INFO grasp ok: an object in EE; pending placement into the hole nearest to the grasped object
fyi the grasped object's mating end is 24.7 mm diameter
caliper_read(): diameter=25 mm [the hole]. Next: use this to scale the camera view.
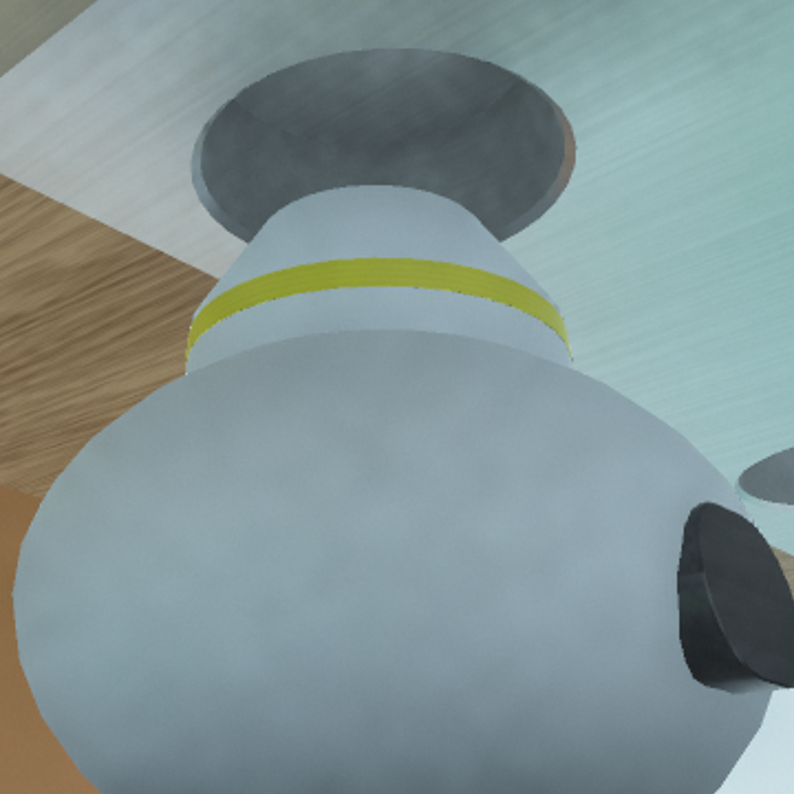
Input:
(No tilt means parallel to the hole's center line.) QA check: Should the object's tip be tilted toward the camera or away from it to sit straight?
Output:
The tip should be tilted 1.5° away from the camera.
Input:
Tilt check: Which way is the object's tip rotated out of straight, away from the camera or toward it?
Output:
The tip is rotated 1.5° toward the camera.
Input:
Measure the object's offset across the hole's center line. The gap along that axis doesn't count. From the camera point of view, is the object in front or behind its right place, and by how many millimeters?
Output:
Behind, 6 mm
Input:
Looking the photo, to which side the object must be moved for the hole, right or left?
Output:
Right
